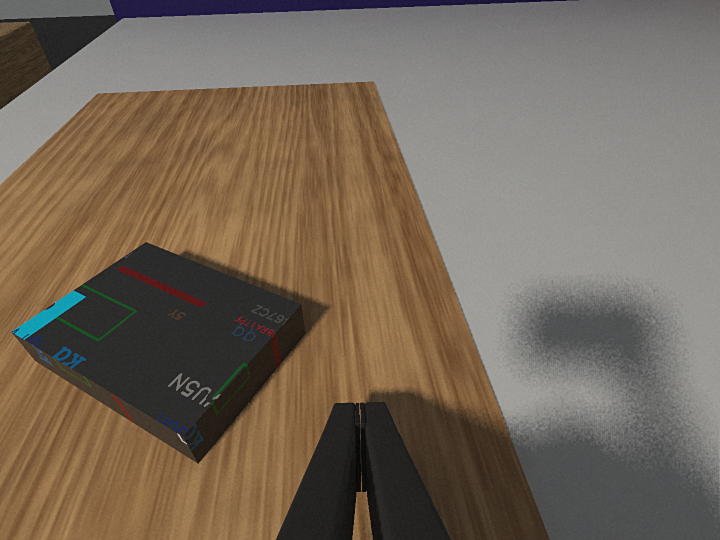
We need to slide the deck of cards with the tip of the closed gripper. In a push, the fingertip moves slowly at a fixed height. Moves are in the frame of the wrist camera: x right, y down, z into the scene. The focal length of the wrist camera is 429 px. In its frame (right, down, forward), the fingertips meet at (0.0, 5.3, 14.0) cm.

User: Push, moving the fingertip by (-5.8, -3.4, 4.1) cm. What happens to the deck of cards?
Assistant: It slides, and turns counterclockwise by about 20° (seen from above).

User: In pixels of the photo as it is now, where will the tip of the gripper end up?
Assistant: (222, 314)

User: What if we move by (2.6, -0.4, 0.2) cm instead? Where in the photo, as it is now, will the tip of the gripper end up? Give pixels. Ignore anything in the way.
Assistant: (439, 419)

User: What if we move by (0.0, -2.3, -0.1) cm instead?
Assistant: (360, 362)
